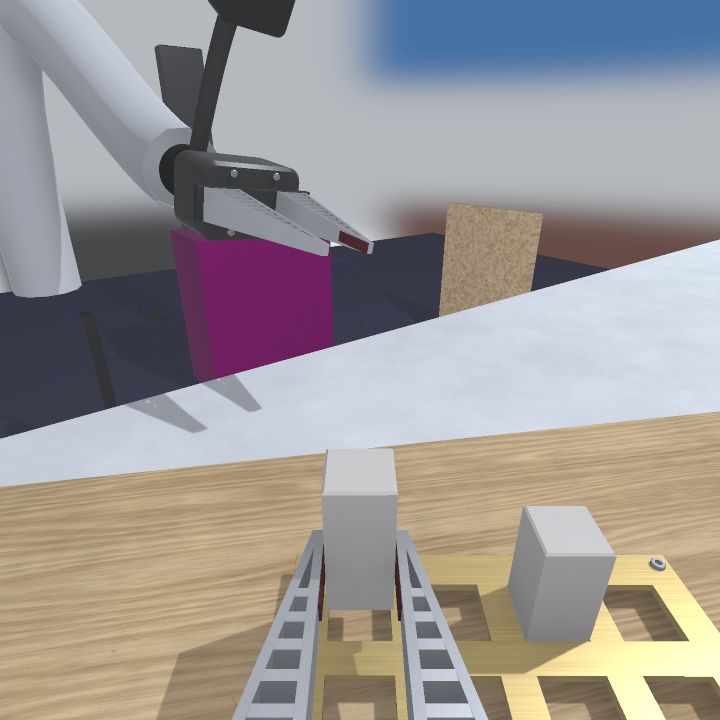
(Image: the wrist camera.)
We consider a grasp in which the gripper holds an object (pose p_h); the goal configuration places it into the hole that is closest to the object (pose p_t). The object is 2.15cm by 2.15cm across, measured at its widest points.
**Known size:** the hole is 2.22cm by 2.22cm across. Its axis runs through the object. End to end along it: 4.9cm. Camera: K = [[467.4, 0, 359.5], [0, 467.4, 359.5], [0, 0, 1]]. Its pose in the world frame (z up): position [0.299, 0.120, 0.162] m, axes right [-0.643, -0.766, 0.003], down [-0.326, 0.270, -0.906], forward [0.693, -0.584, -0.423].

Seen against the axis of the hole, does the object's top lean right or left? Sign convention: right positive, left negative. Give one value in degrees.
-0.4
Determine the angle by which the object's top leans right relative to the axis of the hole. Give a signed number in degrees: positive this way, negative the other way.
-0.4
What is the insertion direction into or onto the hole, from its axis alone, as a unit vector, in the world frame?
[0.00, 0.00, -1.00]
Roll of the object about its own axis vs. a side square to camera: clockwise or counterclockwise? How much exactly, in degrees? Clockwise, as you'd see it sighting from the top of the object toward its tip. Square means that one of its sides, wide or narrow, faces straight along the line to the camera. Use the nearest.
clockwise, 0.3 deg
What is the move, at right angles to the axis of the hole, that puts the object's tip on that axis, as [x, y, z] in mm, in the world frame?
[-0.1, 0.2, 0.0]
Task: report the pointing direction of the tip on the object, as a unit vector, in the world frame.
[0.00, -0.01, -1.00]
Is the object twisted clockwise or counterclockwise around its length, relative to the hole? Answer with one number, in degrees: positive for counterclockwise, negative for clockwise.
0.0
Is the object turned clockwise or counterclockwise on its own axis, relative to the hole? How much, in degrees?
0.0 deg
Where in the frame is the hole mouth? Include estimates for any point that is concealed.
[359, 611]
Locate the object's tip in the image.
[360, 582]
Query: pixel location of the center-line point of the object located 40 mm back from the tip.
[359, 492]
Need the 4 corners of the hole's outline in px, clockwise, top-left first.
[330, 584], [389, 584], [392, 641], [326, 640]
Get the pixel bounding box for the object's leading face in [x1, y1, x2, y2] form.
[329, 559, 390, 609]
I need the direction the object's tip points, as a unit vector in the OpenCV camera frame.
[0.00, 0.90, 0.43]
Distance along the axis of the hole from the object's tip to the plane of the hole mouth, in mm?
14.0 mm
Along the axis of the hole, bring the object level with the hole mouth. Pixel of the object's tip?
[360, 610]
